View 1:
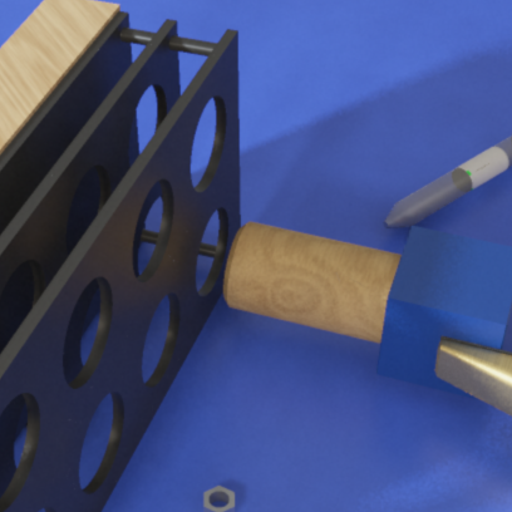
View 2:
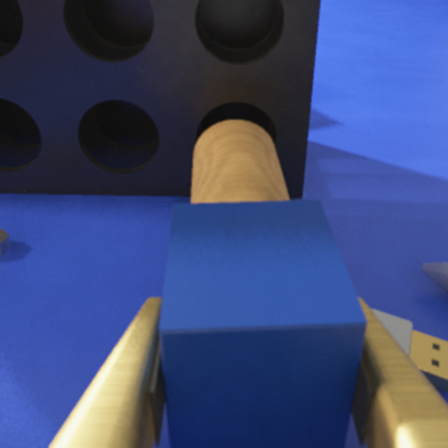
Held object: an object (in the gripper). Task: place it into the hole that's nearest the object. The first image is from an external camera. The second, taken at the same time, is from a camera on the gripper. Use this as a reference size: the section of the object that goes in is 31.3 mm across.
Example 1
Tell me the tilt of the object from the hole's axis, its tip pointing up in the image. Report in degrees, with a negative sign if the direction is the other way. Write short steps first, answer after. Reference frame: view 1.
Tip at [235, 263]
50 mm back along its center line: [374, 295]
If it were straight, that would be at [373, 295]
The difference has a component of 0.0 px up in the image
At about 2.92 px/mm, that's 0.0 / 2.92 = 0.0 mm
Its tail end leans asin(0.0 / 50) = 0° that way
=> 0
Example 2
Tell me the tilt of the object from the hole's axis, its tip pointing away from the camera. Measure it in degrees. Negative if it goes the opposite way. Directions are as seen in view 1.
-4
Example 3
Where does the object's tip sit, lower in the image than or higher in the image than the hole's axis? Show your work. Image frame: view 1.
Tip at [235, 263], hole at [212, 252]
Gap along the axis ≈ 8.9 mm
Pushed straight in, it lands at [211, 257]
Its miss has a component of 5.8 px down in the image
Scale that way ≈ 2.81 px/mm
Offset = 5.8 / 2.81 = 2.1 mm
=> Lower
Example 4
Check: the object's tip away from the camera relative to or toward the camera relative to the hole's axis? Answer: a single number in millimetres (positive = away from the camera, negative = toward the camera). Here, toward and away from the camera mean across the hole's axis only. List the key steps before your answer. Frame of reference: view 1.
View 1: tip at [235, 263], hole at [212, 252]
View 2: tip at [234, 154], hole at [236, 140]
Let g be the gap along the axis, d the offset away from view 1's camera, and s the offset downward in view 1
s ≈ 2.1 mm
In view 1 it looks 8.7 mm out along the axis: 0.96 g + 0.29 d = 8.7
In view 2 it looks -1.0 mm across the axis (right is positive): 0.69 d - 0.72 s = -1.0
Solving: g = 8.8 mm, d = 0.7 mm
=> 0.7
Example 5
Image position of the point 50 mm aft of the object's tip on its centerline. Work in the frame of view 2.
[244, 241]
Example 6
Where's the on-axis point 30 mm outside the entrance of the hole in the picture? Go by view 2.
[237, 177]
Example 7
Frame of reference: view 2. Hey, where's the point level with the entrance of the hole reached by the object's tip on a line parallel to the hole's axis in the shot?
[234, 144]
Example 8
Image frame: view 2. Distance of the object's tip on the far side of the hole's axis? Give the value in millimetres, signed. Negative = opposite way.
2.0
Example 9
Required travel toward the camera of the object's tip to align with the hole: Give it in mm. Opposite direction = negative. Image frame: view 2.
2.0
